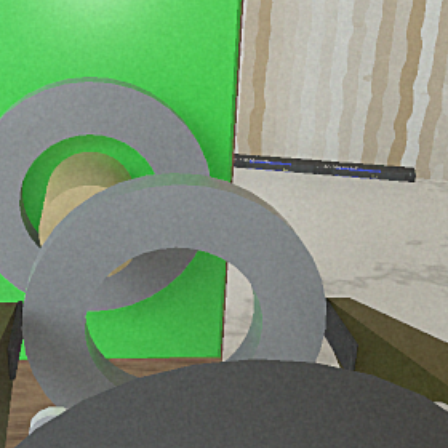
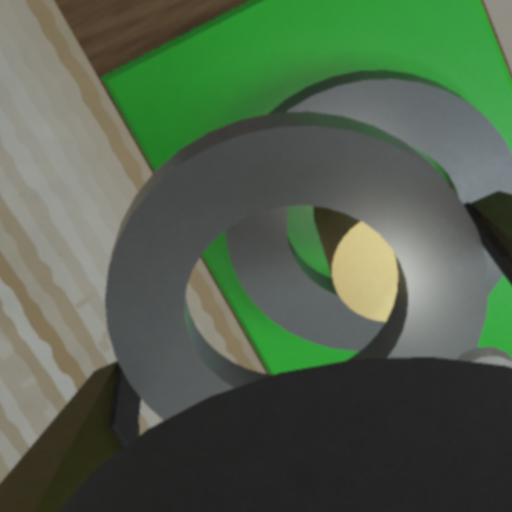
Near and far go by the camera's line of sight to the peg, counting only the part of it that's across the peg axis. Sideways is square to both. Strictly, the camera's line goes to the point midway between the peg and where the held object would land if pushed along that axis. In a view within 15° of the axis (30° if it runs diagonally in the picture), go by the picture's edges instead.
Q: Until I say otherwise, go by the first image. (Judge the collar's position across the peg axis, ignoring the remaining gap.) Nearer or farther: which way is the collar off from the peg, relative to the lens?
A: Farther
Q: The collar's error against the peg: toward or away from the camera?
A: Away
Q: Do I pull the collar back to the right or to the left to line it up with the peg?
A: left
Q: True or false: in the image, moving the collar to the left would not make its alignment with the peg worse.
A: True
